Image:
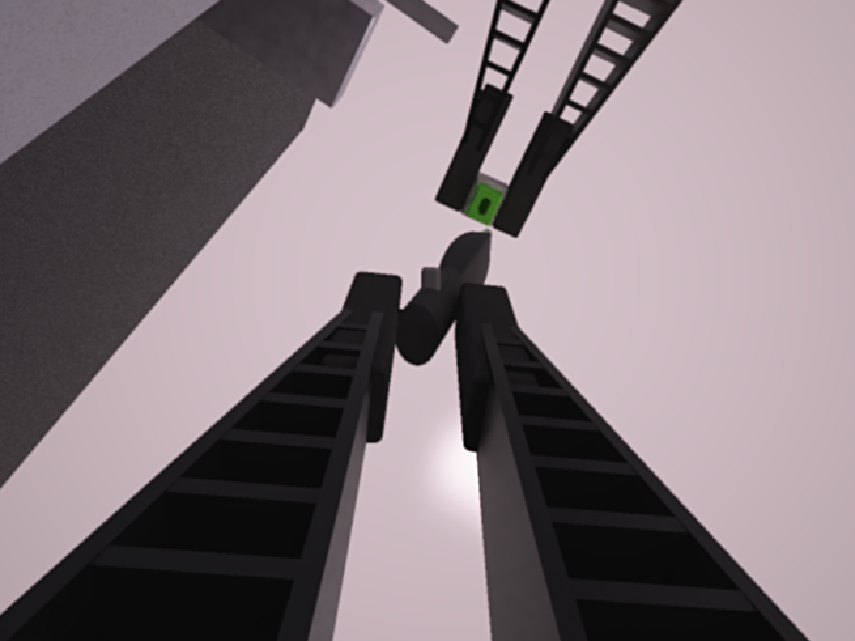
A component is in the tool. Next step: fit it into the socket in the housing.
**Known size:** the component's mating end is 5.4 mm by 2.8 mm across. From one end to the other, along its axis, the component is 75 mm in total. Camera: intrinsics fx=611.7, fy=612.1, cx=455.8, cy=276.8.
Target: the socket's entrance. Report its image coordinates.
[484, 206]

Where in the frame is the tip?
[487, 237]

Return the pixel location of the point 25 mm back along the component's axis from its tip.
[470, 260]

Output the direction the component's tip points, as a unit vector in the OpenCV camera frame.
[0.21, -0.29, 0.93]

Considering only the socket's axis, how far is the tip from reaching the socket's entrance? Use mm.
Hard to tell from nearly end-on: roughly 2 to 22 mm. A side view would help.

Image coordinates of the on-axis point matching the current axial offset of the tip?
[483, 213]

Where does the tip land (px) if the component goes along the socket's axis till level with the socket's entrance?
[487, 228]

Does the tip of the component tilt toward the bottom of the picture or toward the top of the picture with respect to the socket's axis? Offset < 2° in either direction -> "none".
none

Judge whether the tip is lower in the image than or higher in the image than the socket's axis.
Lower

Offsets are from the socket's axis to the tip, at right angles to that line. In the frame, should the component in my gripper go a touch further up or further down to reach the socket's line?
up

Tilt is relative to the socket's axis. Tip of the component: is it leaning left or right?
Right.

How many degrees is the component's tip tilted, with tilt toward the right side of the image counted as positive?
9°

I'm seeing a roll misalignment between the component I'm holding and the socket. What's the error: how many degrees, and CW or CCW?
21° CCW

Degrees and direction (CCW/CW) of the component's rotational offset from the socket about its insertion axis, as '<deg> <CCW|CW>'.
21 CCW
